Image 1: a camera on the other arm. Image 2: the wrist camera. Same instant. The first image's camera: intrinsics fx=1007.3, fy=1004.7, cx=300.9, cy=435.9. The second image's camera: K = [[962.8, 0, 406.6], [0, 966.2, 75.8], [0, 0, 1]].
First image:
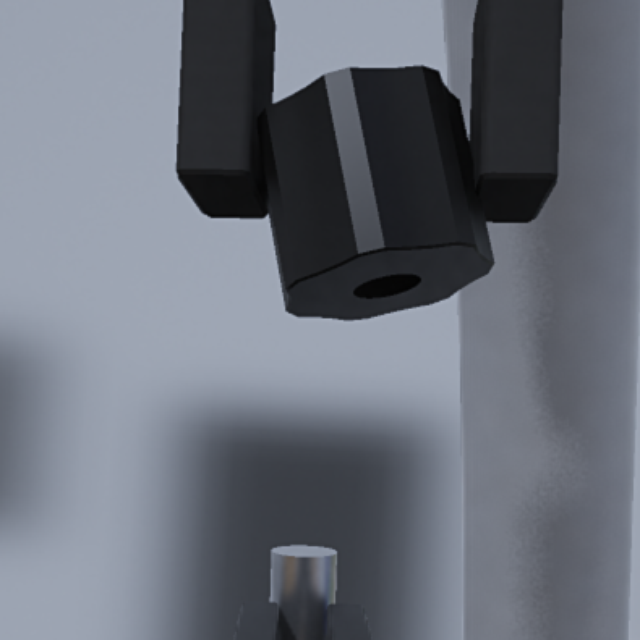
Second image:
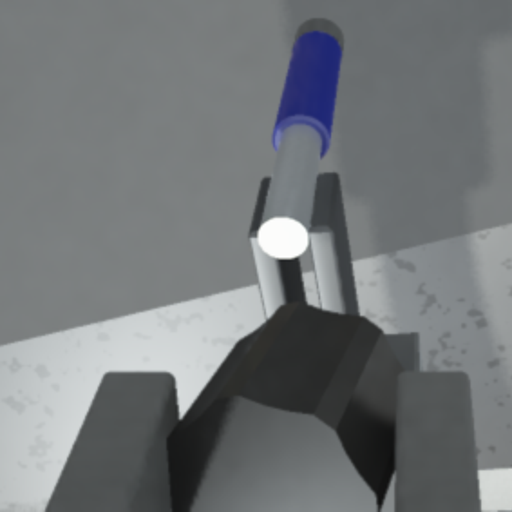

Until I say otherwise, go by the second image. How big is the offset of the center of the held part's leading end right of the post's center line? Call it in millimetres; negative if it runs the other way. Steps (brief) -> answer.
Leading end at [322, 388], post at [283, 238]
Gap along the axis ≈ 32.4 mm
Pushed straight on, it lands at [338, 238]
Its miss has a component of 54.5 px right
Scale that way ≈ 6.16 px/mm
Offset = 54.5 / 6.16 = 8.8 mm
Answer: 8.8
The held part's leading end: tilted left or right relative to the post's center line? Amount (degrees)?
14 deg right
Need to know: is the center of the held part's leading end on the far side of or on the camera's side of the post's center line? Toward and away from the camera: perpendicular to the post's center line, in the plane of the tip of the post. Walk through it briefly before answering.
The second image: leading end at [322, 388], post at [283, 238]
The first image: leading end at [387, 286], post at [304, 551]
Let g be the gap along the axis, d the offset away from the second image's camera, and s the offset to the right in the second image
s ≈ 8.9 mm
In the second image it looks 18.5 mm out along the axis: 0.62 g + 0.79 d - 0.04 s = 18.5
In the first image it looks 31.8 mm out along the axis: 0.99 g - 0.16 d - 0.04 s = 31.8
Solving: g = 32.2 mm, d = -1.4 mm
Answer: camera's side
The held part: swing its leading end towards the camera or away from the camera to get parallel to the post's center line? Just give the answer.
towards
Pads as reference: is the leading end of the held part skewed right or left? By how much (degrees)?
12 deg right
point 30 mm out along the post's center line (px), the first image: [311, 304]
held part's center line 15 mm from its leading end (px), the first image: [364, 170]
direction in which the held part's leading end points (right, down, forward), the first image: [0.17, 0.97, -0.17]
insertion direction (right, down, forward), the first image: [-0.03, 1.00, 0.06]
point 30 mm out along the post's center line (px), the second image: [258, 375]
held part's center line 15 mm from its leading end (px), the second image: [285, 460]
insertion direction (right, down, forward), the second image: [0.00, -0.47, 0.88]
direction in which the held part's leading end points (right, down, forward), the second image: [0.22, -0.26, 0.94]
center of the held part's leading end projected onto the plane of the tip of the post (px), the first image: [378, 554]
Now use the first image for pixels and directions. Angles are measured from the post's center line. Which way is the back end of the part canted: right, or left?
It's canted left.
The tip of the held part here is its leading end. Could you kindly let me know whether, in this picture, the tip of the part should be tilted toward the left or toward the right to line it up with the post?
The tip should be tilted toward the left.
